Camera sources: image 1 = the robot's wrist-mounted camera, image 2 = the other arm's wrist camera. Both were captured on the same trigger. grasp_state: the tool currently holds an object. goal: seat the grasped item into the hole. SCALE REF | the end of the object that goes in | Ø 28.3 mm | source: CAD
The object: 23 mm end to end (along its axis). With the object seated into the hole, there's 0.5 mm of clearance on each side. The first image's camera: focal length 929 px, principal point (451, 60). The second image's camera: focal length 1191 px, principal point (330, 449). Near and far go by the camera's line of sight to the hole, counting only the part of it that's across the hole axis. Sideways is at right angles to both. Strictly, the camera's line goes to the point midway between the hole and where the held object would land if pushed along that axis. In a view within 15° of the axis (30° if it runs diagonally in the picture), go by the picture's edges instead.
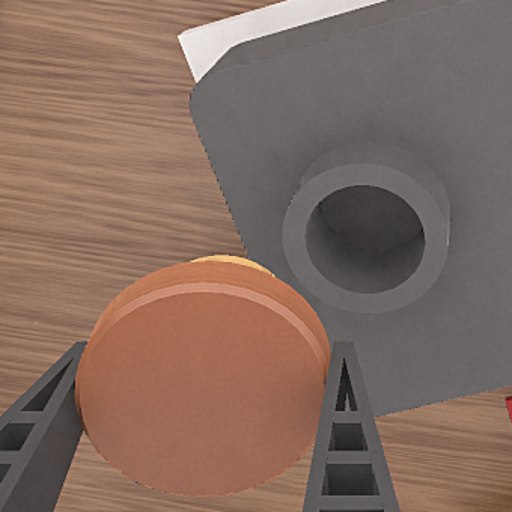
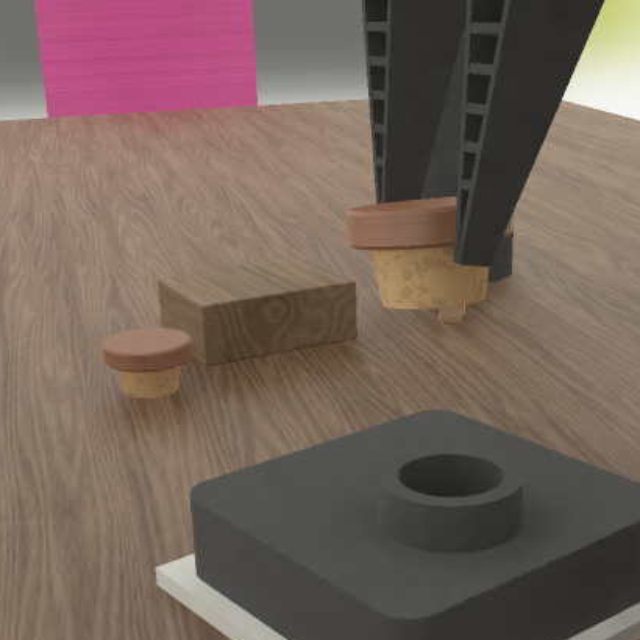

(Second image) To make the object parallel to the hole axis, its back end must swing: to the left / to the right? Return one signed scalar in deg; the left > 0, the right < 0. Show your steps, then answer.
Leading end at (434, 300)
20 mm back along its center line: (428, 216)
If it were straight, that would be at (434, 217)
The difference has a component of 5.7 px to the left
At about 4.27 px/mm, that's 5.7 / 4.27 = 1.3 mm
Its back end leans asin(1.3 / 20) = 4° that way, so its leading end points to the right
So: -4

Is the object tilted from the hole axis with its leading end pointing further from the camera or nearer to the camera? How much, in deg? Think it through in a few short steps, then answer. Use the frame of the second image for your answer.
If it were straight, the object would be seen about 74° from end-on
It's seen about 82° from end-on
Its back end leans 82 - 74 = 8° further from the camera, so its leading end points nearer to the camera
So: 8 degrees nearer

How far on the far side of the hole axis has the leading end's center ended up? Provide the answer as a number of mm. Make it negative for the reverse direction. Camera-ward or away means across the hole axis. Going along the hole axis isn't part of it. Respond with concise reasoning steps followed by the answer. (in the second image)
The second image: leading end at (434, 300), hole at (450, 474)
The first image: leading end at (222, 316), hole at (365, 240)
Let g be the gap along the axis, d the offset away from the second image's camera, and s the offset to the right in the second image
s ≈ -4.5 mm
In the second image it looks 41.8 mm out along the axis: 0.91 g + 0.41 d = 41.8
In the first image it looks -21.4 mm across the axis (right is positive): 0.98 d - 0.19 s = -21.4
Solving: g = 56.2 mm, d = -22.7 mm
So: -22.7

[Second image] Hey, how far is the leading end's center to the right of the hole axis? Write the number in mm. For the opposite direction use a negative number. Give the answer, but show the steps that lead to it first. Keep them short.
Leading end at (434, 300), hole at (450, 474)
Gap along the axis ≈ 55.9 mm
Pushed straight in, it lands at (433, 510)
Its miss has a component of 16.8 px to the left
Scale that way ≈ 3.76 px/mm
Offset = 16.8 / 3.76 = 4.5 mm
So: -4.5
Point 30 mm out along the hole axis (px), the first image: (347, 308)
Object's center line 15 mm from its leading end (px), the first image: (211, 366)
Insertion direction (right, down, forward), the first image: [0.04, -0.29, 0.96]
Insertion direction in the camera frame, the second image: [0.03, 0.92, 0.39]
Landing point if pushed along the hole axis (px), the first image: (286, 186)
